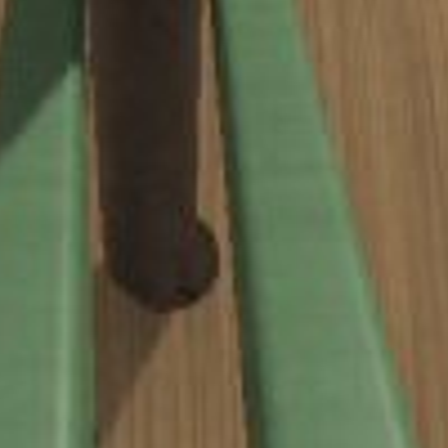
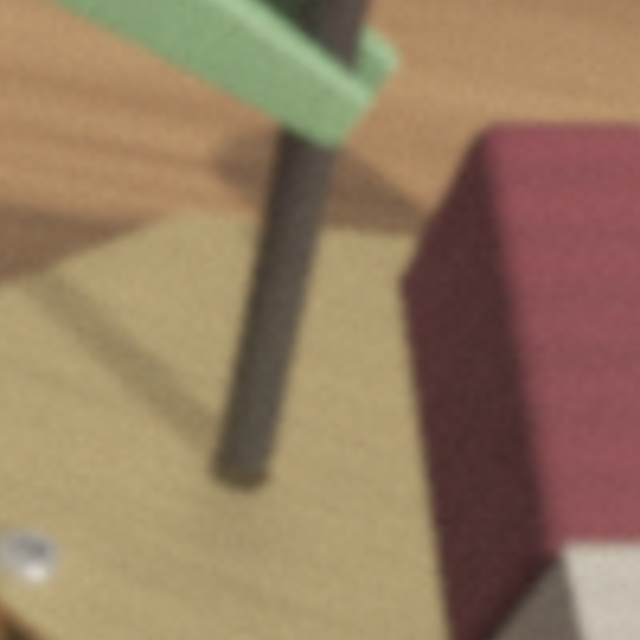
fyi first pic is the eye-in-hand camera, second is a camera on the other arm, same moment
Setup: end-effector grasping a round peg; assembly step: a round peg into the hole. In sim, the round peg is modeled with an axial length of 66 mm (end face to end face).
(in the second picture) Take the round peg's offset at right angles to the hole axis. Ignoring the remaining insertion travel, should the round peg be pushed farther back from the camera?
No.
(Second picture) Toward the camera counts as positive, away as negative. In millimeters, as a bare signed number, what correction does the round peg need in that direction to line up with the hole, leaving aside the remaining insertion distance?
1.0
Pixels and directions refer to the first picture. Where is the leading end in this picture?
(149, 250)
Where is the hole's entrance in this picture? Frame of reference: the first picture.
(167, 258)
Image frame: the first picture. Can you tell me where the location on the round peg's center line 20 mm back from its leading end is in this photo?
(146, 119)
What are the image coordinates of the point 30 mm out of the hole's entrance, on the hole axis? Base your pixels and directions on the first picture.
(158, 56)
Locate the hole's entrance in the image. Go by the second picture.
(238, 471)
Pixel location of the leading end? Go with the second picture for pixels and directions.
(244, 452)
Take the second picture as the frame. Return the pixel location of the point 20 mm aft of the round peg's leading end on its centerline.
(279, 282)
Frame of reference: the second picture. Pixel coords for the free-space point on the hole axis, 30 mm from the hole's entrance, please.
(290, 207)
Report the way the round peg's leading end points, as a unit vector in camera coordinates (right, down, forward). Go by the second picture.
[-0.02, 0.79, 0.61]
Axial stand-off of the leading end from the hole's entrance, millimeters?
1.6 mm
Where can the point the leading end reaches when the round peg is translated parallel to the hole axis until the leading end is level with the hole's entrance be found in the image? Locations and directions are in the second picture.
(242, 465)
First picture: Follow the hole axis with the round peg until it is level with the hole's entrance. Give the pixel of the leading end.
(149, 259)
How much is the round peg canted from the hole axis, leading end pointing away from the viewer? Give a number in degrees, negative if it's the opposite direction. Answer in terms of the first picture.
0
